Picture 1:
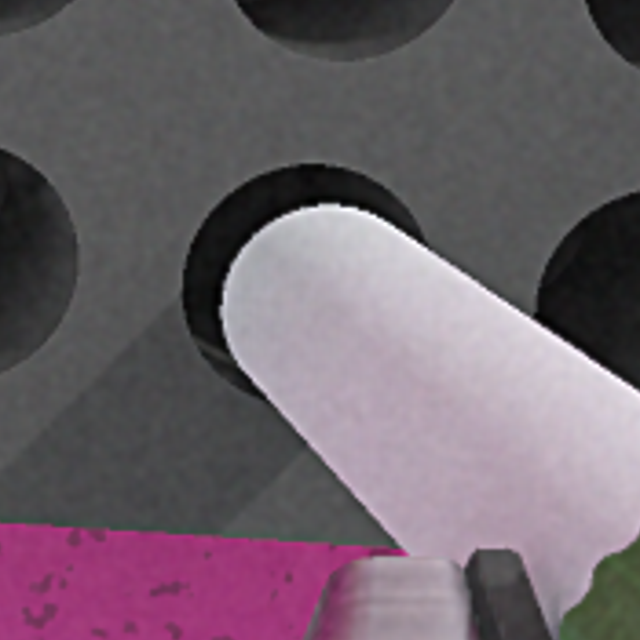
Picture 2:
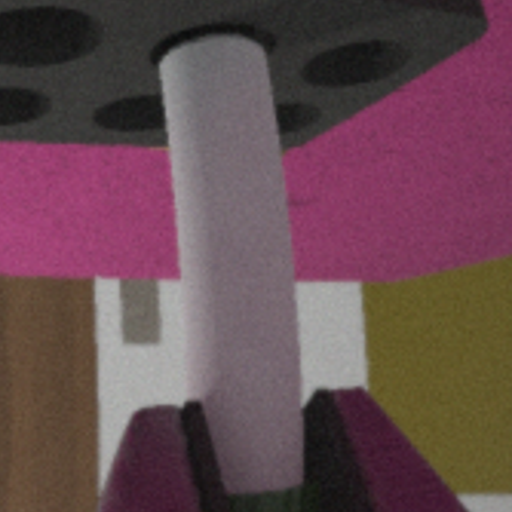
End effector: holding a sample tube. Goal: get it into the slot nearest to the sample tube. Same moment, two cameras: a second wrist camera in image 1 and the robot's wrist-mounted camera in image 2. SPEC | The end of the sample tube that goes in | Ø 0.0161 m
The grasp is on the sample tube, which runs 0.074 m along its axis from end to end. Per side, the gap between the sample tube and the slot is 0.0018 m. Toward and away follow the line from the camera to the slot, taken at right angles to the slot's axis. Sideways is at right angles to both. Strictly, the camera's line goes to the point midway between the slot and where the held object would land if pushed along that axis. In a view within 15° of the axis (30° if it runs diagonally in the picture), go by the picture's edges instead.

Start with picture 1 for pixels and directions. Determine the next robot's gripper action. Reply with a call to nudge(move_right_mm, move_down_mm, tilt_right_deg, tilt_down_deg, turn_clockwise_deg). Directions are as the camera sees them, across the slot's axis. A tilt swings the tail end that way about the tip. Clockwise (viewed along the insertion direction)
nudge(-0.8, -1.0, 0, 0, 0)
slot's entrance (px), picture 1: [307, 286]
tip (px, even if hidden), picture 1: [321, 302]
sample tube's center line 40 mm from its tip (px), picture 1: [553, 505]
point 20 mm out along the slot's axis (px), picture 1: [402, 369]
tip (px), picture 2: [211, 55]
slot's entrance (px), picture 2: [212, 51]
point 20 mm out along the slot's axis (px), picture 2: [230, 180]
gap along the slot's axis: 1 mm
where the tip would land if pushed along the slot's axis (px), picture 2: [210, 48]
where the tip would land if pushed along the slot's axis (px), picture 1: [316, 298]
